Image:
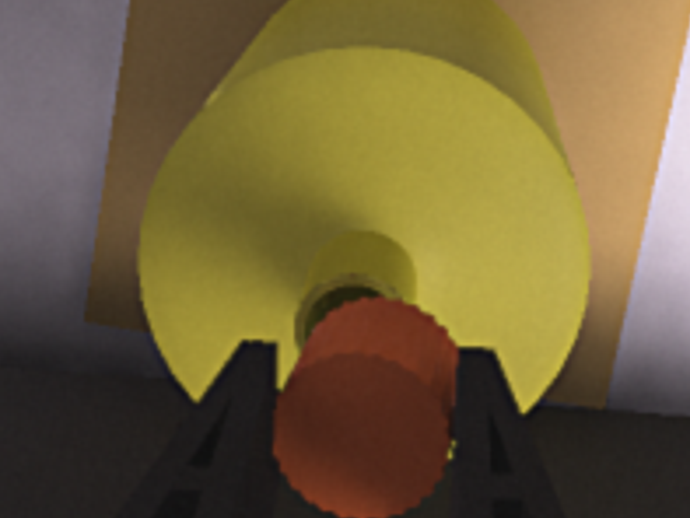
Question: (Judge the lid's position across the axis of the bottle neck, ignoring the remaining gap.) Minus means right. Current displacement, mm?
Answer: -4.1 mm

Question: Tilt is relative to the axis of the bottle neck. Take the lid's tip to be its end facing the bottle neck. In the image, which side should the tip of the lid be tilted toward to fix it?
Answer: Left

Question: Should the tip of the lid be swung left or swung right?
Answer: It should be swung left.
